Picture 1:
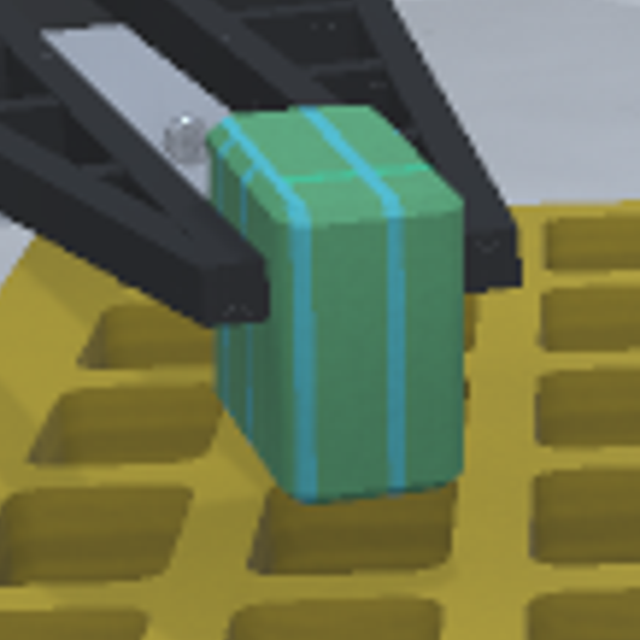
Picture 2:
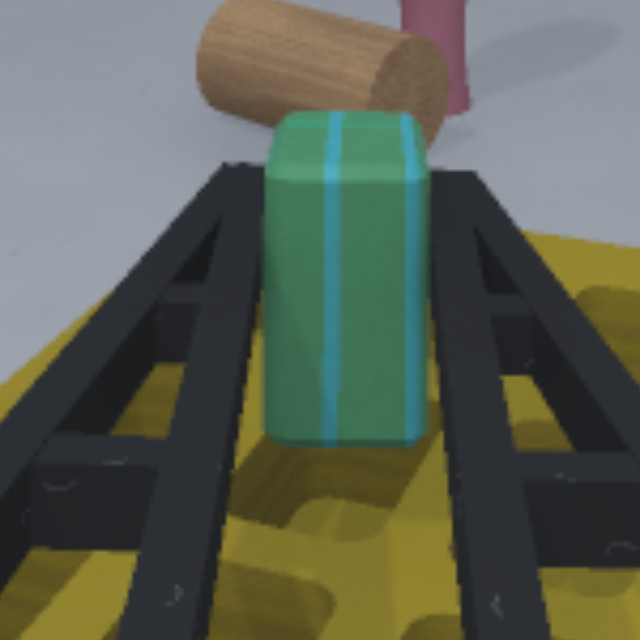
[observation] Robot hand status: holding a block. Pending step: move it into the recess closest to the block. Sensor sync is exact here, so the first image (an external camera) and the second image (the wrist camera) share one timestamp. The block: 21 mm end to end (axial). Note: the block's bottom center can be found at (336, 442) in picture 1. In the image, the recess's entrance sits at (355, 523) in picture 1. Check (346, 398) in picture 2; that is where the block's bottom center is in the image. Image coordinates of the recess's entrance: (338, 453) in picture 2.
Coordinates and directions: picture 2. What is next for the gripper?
Swing the block's top 7° towards the camera, pivoting on its bottom. Twist it 19° clockwise, as seen from its top. Move the block 0.1 cm left and 0.2 cm away from the camera. Then guide it straight in.
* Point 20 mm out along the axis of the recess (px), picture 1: (338, 239)
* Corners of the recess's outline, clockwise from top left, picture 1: (270, 479), (459, 472), (448, 570), (242, 577)
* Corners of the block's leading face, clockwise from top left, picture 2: (285, 354), (409, 355), (416, 448), (273, 447)
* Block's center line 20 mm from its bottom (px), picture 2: (347, 146)
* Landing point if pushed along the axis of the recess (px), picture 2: (345, 463)
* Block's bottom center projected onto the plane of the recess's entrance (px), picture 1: (341, 518)
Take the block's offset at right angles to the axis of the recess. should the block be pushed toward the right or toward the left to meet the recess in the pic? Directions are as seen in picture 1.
toward the right
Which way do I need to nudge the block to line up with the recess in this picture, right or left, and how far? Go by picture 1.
Right, 1 mm
